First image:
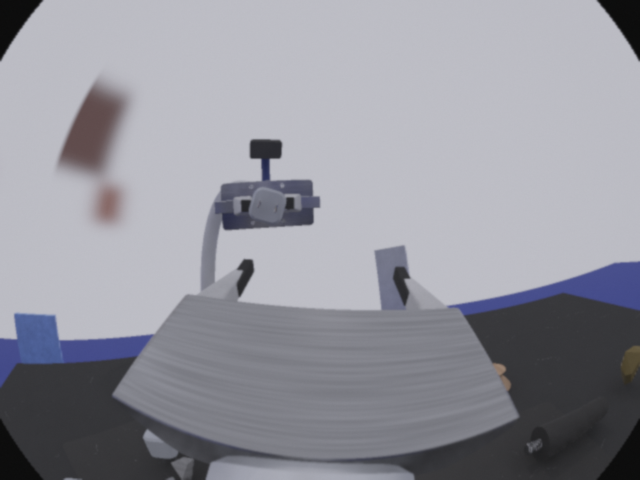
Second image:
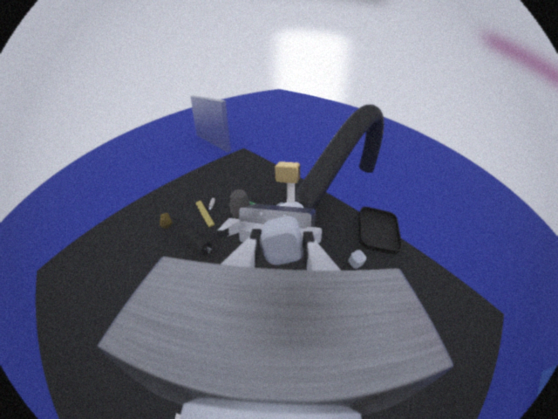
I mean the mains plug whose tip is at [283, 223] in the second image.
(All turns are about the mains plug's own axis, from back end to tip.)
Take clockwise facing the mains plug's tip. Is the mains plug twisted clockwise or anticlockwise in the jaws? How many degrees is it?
19 degrees clockwise
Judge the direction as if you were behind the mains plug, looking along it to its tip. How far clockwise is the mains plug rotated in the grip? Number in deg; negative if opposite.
-19
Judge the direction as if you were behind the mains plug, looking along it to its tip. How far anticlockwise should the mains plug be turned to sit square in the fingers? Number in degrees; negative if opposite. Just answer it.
-19
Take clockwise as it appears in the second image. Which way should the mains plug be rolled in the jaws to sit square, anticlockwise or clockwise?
clockwise
